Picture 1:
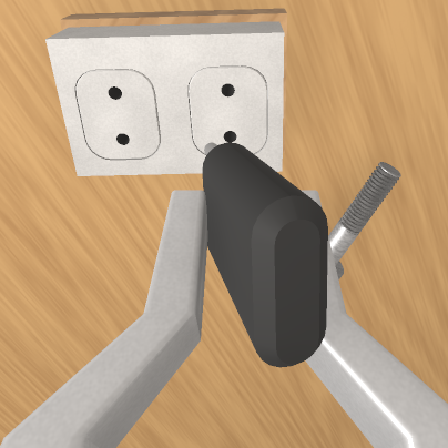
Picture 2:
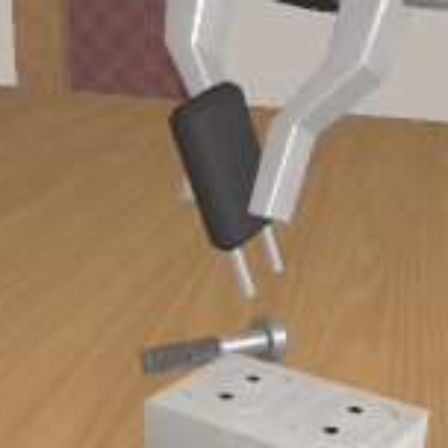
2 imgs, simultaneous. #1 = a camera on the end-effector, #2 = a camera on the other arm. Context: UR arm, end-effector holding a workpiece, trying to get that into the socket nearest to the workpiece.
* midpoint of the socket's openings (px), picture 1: (229, 114)
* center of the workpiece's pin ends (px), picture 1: (212, 179)
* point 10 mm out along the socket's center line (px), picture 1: (228, 124)
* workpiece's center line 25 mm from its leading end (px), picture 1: (233, 208)
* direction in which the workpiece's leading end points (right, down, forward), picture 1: [-0.28, -0.22, 0.93]
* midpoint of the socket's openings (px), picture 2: (239, 387)
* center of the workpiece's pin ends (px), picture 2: (264, 283)
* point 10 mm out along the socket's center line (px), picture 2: (241, 362)
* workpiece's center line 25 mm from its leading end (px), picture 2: (242, 216)
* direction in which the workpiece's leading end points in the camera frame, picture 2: [0.31, 0.82, 0.47]
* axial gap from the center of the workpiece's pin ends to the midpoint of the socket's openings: 38.8 mm
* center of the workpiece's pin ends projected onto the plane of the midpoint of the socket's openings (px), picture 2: (257, 384)
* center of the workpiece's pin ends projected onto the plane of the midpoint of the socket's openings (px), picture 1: (219, 128)

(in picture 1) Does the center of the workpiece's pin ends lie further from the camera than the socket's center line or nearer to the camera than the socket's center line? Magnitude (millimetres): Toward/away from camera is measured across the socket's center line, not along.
6.4 mm further

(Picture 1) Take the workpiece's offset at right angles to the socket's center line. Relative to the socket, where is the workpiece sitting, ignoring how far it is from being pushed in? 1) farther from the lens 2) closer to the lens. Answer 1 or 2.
1

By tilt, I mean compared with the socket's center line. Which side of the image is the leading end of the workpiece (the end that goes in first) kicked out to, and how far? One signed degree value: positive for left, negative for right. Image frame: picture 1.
15°

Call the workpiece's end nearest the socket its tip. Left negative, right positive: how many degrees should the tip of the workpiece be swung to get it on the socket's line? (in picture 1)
15°

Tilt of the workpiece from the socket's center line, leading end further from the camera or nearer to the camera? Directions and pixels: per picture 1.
further
